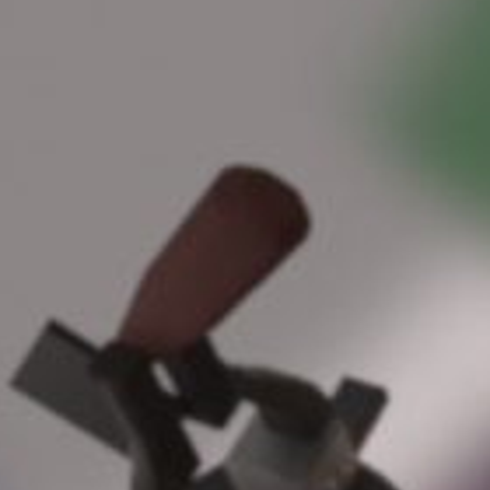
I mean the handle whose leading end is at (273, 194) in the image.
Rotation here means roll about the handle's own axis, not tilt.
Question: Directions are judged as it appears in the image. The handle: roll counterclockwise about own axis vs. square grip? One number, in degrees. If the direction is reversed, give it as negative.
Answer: 4
